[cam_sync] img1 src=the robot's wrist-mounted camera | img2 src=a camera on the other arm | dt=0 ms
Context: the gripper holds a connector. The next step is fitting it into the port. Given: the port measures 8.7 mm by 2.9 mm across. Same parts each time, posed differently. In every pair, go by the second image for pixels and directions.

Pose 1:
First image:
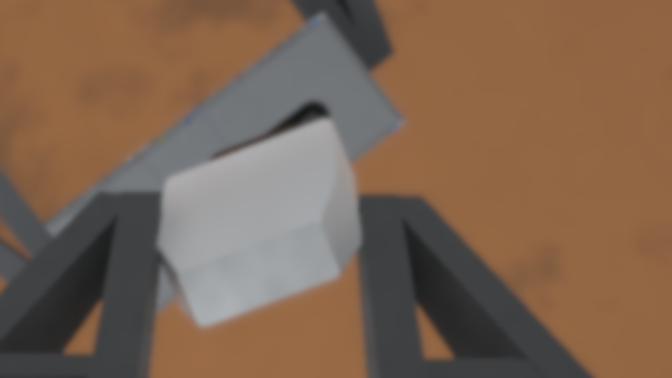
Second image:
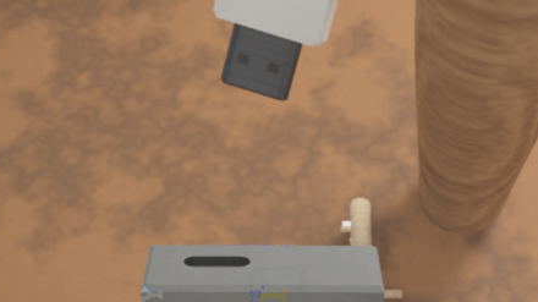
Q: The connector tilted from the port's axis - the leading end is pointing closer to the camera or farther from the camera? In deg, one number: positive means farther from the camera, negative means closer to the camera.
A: -9.3
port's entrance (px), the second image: [216, 261]
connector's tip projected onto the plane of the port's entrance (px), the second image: [254, 267]

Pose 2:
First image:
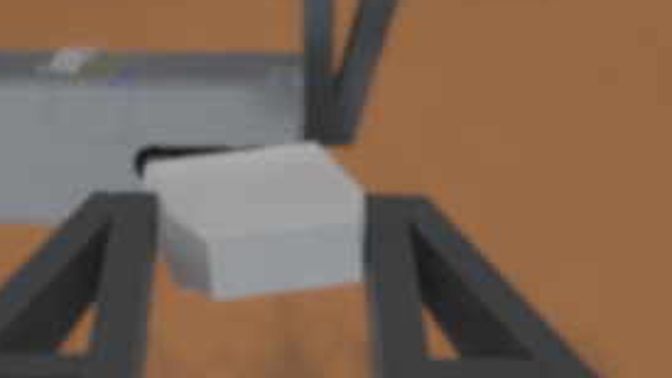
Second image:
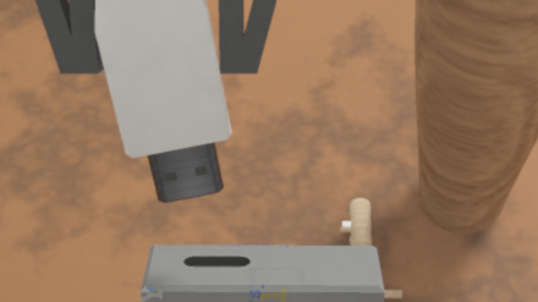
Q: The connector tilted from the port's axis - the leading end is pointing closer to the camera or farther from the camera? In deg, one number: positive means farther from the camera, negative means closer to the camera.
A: -1.4
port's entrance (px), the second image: [216, 261]
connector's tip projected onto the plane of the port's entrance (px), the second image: [194, 268]

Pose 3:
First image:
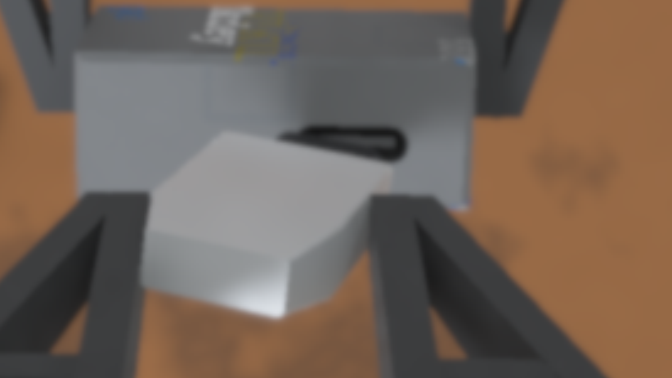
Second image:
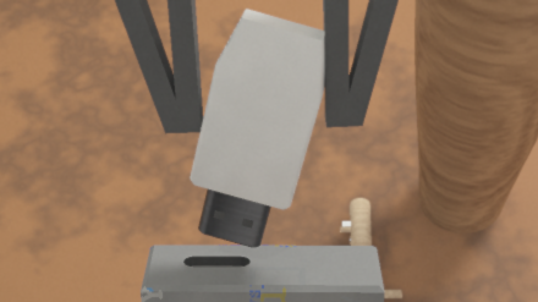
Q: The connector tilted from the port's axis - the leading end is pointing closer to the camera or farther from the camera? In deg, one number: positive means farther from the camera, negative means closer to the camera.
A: +2.1
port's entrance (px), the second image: [216, 261]
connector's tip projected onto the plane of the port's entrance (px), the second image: [229, 262]

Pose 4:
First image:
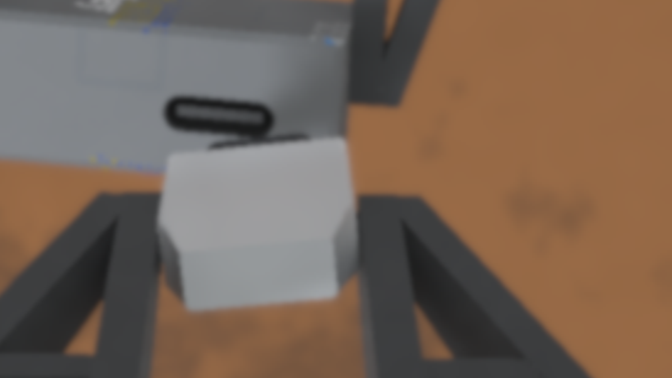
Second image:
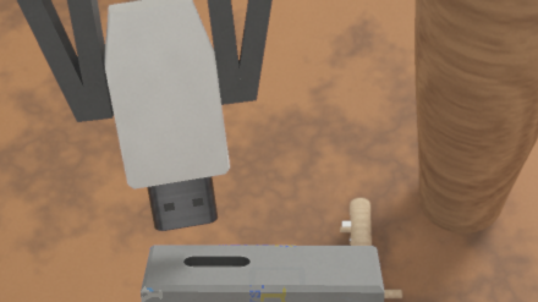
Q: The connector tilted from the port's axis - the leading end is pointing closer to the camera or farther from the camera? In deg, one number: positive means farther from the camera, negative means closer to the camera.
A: -0.6
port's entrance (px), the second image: [216, 261]
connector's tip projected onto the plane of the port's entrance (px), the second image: [188, 257]

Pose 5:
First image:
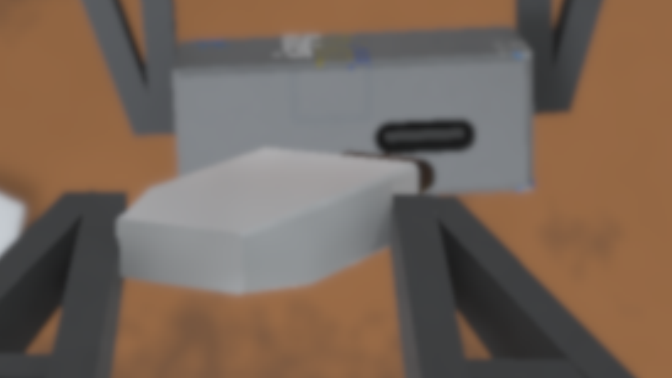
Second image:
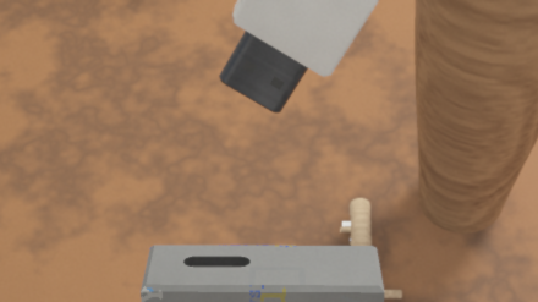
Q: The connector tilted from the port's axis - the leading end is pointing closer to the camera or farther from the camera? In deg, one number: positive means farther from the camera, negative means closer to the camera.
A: +2.9
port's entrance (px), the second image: [216, 261]
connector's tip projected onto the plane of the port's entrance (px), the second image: [250, 270]

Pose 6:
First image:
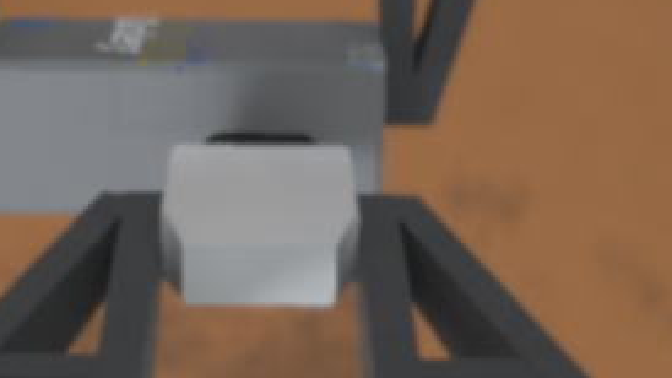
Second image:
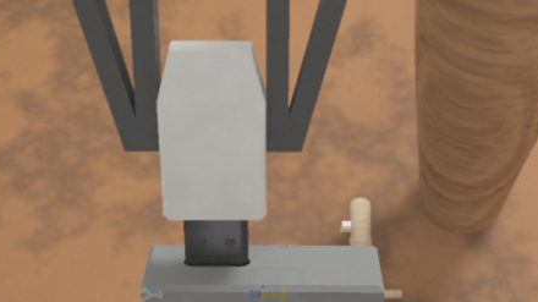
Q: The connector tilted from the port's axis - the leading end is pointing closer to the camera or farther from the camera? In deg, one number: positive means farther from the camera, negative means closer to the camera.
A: 0.0
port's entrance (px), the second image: [216, 261]
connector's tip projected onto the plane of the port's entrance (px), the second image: [216, 261]
